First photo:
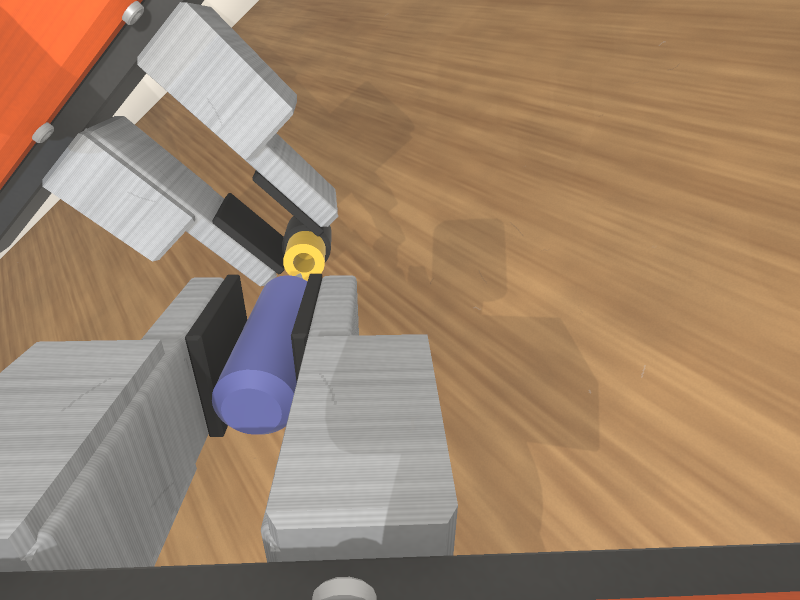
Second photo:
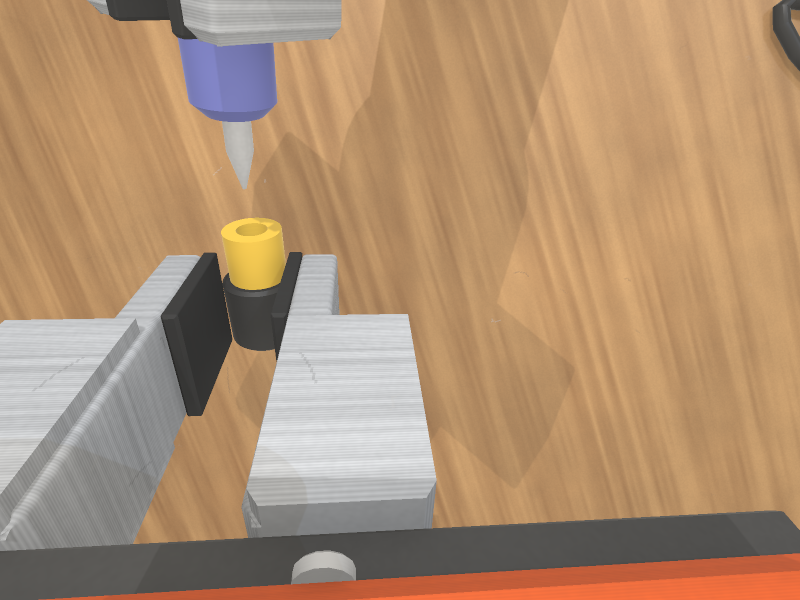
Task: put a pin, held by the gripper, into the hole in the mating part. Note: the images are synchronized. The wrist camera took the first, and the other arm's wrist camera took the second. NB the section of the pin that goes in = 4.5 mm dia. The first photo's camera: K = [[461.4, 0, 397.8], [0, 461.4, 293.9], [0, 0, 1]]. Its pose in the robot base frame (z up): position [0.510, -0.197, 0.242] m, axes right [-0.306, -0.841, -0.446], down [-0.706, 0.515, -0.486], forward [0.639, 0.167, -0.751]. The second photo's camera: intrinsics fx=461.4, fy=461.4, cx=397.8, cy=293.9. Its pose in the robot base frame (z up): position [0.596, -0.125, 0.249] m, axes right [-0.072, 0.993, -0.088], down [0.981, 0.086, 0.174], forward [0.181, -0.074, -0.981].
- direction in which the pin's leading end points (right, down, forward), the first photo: [-0.04, -0.46, 0.89]
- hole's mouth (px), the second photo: (251, 229)
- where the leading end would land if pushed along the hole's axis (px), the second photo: (251, 230)
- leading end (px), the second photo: (244, 188)
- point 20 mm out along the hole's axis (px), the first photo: (298, 298)
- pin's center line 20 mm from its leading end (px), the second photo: (229, 62)
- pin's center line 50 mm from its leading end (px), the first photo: (252, 410)
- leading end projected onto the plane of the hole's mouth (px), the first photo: (302, 261)
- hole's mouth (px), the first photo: (304, 262)
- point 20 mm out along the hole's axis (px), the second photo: (234, 116)
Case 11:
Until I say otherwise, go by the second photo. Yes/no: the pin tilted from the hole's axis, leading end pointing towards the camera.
no
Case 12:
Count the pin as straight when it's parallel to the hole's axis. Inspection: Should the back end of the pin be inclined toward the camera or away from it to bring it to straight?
The back end should be inclined 4° away from the camera.
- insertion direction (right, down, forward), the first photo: [-0.11, -0.47, 0.88]
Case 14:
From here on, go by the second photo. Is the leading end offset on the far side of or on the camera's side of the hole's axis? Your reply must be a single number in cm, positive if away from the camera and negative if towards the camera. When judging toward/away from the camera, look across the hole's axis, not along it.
-0.06
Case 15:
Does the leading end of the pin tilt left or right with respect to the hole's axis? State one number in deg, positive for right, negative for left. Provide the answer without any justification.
-2
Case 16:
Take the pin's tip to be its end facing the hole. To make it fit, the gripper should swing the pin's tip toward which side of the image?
Right
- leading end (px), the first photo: (300, 274)
